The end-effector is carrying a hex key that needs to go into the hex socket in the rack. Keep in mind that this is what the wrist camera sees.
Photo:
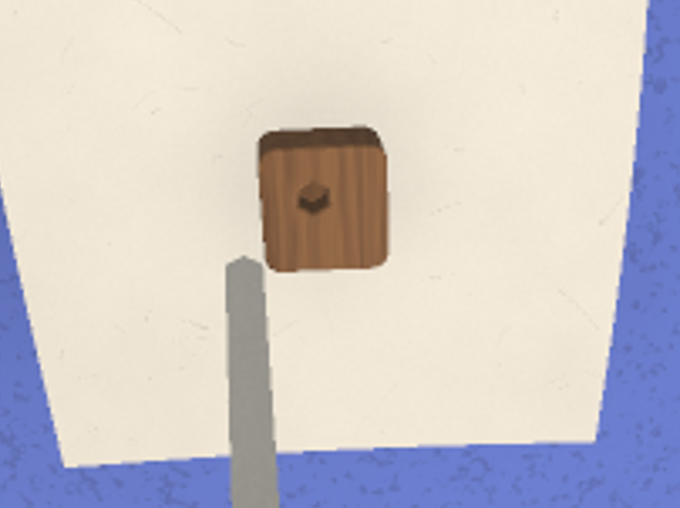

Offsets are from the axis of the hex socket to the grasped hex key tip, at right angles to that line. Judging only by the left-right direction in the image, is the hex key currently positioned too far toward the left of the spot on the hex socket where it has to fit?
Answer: Yes

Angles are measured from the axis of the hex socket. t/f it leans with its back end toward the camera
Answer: false

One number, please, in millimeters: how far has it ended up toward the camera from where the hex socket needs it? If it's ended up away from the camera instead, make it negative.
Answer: +9 mm

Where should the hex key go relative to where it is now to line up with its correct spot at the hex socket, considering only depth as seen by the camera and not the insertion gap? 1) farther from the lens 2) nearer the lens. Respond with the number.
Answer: 1

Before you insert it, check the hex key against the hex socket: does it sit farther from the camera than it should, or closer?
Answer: Closer

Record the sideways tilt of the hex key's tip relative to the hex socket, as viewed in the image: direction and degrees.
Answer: Left, 2°

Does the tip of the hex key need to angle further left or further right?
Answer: Further right

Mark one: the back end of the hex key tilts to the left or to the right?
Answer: right
